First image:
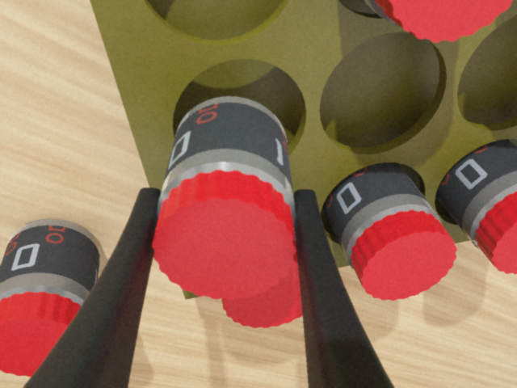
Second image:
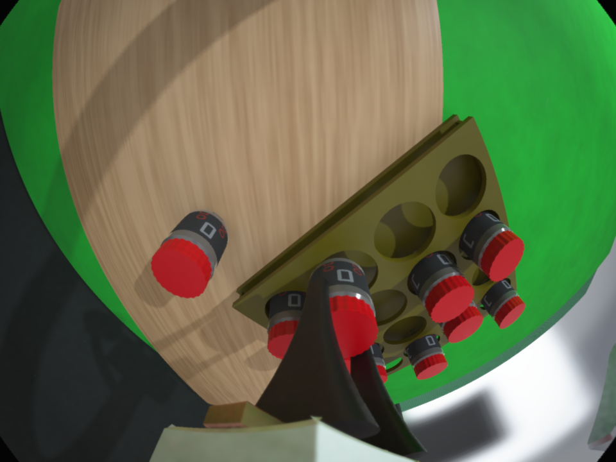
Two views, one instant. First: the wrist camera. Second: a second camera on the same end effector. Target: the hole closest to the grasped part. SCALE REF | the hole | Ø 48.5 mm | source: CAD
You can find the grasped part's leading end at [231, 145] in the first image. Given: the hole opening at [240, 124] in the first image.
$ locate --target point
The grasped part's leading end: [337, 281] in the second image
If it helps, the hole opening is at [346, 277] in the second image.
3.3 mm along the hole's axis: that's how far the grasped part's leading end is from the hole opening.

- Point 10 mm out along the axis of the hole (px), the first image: [245, 139]
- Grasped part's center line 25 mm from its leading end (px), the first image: [228, 186]
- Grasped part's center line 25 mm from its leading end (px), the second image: [339, 302]
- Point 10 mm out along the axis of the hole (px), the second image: [349, 286]
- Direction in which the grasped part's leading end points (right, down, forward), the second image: [0.06, -0.35, 0.94]
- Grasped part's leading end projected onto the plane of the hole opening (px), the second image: [336, 278]
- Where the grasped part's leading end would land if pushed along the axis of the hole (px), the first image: [230, 140]
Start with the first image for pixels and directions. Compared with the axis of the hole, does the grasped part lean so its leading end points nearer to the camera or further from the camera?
Further
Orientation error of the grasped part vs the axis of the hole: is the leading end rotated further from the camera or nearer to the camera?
Further
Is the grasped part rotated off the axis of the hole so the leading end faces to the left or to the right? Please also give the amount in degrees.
10 deg right
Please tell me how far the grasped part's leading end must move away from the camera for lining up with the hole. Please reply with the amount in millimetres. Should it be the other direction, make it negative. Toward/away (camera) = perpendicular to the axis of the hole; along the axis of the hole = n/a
-5.2
